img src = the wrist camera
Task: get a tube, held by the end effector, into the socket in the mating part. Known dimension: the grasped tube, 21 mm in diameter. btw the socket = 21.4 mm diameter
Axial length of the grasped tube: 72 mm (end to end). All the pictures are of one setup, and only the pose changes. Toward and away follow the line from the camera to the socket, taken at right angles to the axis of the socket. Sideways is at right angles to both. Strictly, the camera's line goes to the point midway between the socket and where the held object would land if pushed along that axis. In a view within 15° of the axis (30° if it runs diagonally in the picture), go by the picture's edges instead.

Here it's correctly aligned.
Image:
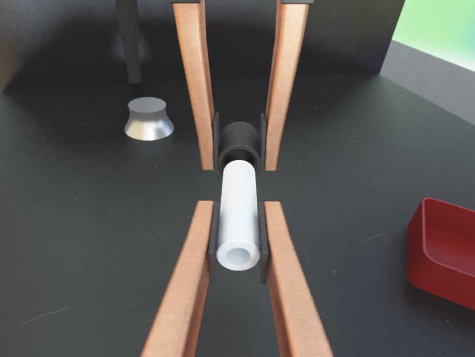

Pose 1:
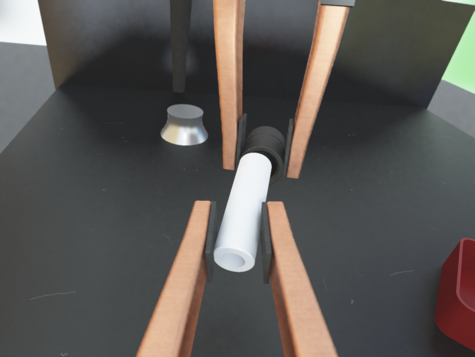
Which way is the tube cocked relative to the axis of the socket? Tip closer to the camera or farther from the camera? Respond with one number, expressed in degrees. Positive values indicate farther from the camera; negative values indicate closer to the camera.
-13

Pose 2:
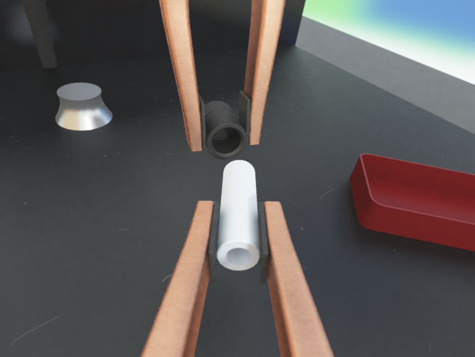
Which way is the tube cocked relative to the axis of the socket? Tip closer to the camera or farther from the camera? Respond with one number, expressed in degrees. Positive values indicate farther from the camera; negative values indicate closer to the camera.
10

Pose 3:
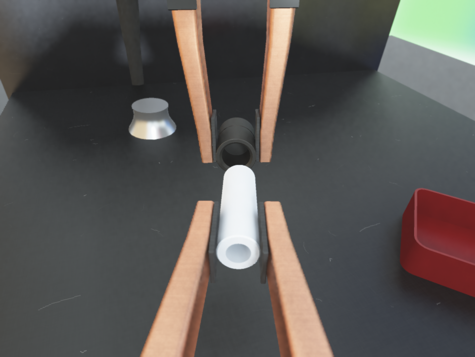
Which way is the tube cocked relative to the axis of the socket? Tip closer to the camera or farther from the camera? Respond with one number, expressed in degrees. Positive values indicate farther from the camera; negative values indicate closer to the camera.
5

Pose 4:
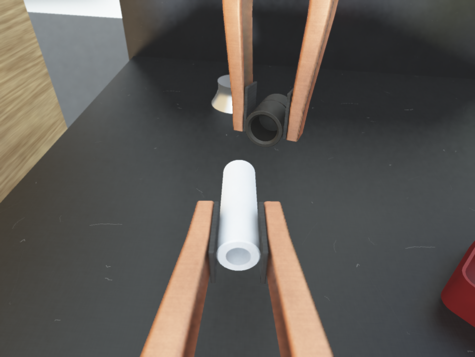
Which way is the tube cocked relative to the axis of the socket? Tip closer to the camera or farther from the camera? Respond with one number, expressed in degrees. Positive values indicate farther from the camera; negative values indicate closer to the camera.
12
